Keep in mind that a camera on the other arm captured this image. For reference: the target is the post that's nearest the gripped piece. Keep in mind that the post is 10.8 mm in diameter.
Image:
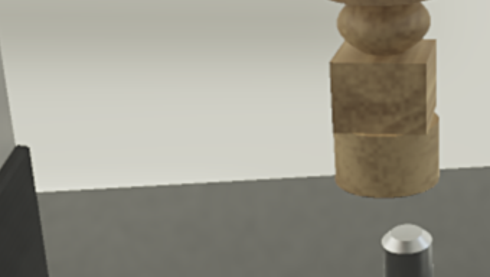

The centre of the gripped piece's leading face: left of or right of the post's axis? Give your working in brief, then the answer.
Leading end at [387, 179], post at [406, 232]
Gap along the axis ≈ 12.4 mm
Pushed straight on, it lands at [390, 230]
Its miss has a component of 15.7 px left
Scale that way ≈ 4.62 px/mm
Offset = 15.7 / 4.62 = 3.4 mm
Answer: left
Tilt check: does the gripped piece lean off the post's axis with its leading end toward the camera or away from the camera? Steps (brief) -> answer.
If it were straight, the gripped piece would be seen about 62° from end-on
It's seen about 69° from end-on
Its back end leans 69 - 62 = 7° away from the camera, so its leading end points toward the camera
Answer: toward
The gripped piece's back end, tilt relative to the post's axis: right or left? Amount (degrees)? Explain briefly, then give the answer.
Leading end at [387, 179]
30 mm back along its center line: [384, 35]
If it were straight, that would be at [378, 41]
The difference has a component of 6.0 px right
At about 5.12 px/mm, that's 6.0 / 5.12 = 1.2 mm
Its back end leans asin(1.2 / 30) = 2° that way, so its leading end points left
Answer: right, 2 degrees
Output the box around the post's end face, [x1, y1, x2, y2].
[390, 224, 422, 241]
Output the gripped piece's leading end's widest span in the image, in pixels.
104 px
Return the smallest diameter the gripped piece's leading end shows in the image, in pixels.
37 px
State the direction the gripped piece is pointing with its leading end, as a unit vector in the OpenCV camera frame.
[0.03, 0.87, 0.49]
